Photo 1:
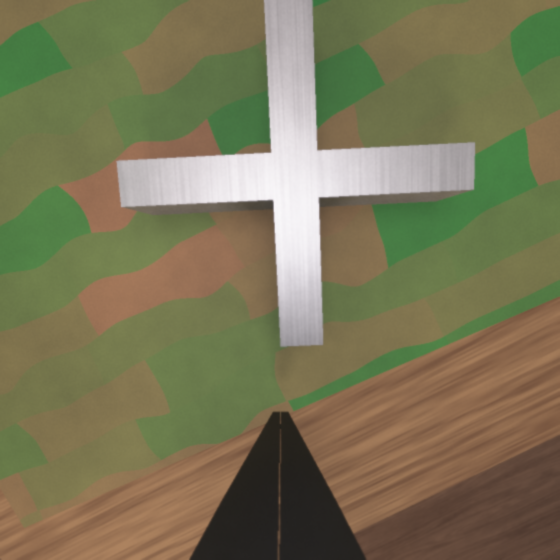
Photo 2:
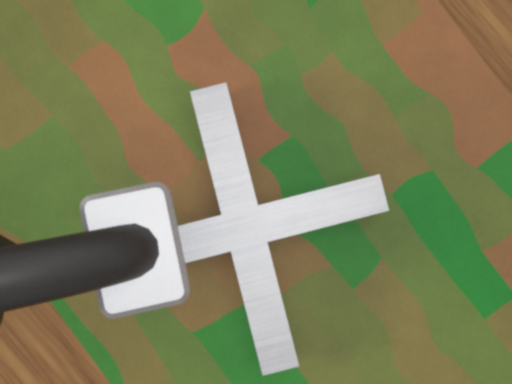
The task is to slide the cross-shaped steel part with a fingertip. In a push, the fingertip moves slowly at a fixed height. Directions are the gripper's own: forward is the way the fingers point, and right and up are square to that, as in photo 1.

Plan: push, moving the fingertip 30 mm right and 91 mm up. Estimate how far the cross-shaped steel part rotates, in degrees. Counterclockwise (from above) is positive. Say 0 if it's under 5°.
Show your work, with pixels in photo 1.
The push goes from [280, 419] to [353, 219].
In photo 1, it goes mostly up.
The center of mass is at [293, 183].
The push's line passes right of the center of mass.
Pushing up, right of the center of mass, turns it counterclockwise.
Answer: 21

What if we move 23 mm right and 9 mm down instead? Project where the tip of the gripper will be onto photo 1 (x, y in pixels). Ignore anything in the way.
[330, 439]

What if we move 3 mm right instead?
[286, 419]

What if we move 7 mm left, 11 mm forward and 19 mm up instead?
[266, 370]
